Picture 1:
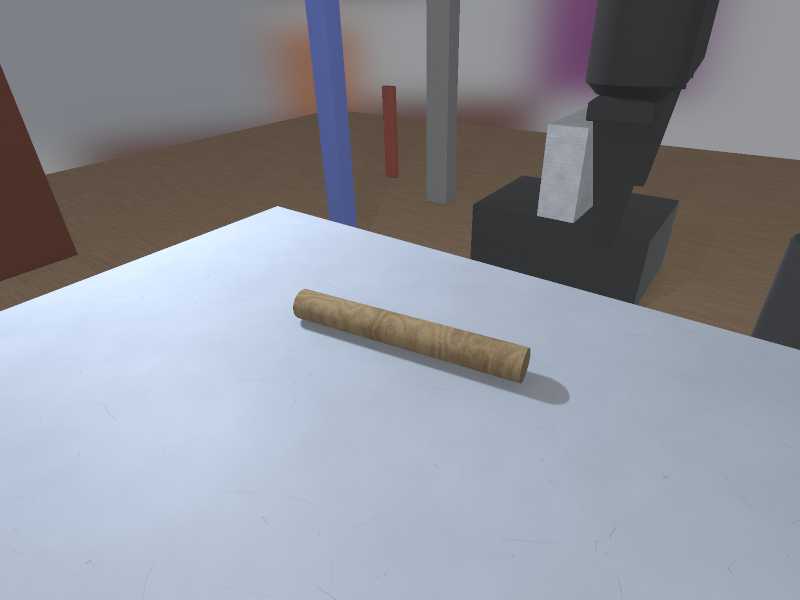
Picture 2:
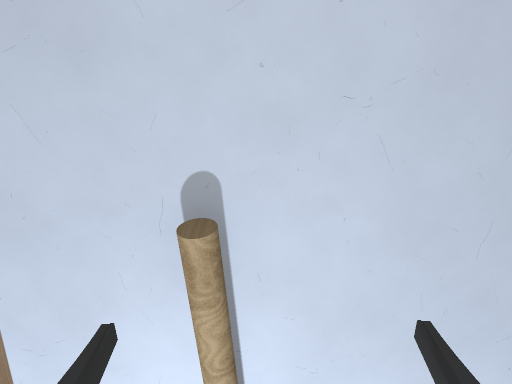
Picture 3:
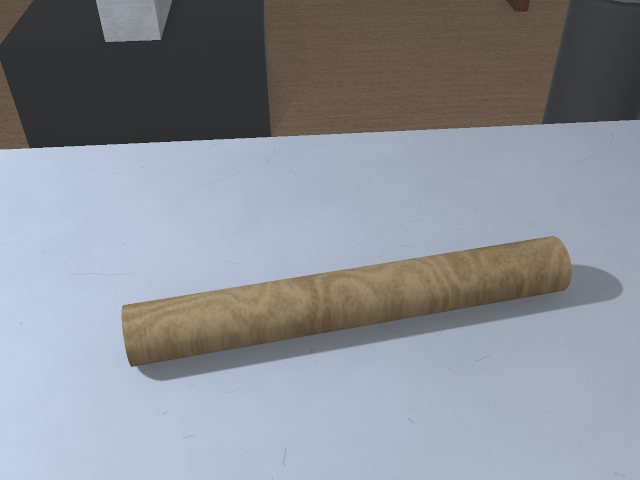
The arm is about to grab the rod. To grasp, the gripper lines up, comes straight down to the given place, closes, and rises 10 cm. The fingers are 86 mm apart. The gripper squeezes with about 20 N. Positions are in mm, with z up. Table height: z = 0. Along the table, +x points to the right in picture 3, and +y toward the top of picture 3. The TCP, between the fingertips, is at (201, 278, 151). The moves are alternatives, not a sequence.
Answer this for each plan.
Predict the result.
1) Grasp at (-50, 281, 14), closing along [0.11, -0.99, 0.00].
A finger catches its edge, and pushes it aside.
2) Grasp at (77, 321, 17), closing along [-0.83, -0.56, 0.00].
A finger hits the rod on the way in.
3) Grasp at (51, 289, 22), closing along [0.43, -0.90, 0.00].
It slips out of the fingers as they lift.
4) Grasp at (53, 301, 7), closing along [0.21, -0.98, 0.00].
It's held firmly, and lifts cleanly.
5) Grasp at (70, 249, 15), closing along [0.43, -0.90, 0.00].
A finger hits the rod on the way in.
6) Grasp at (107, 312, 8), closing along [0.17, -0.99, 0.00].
It's held firmly, and lifts cleanly.
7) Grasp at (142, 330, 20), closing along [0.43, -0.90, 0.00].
A finger catches its edge, and pushes it aside.
